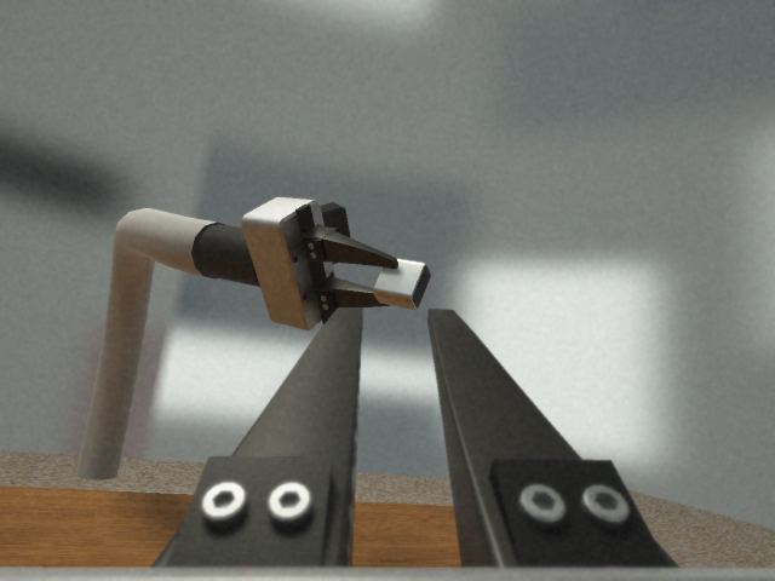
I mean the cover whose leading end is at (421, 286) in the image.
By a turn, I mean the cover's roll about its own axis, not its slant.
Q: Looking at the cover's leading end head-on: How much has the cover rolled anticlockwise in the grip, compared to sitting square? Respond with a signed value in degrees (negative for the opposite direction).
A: 28
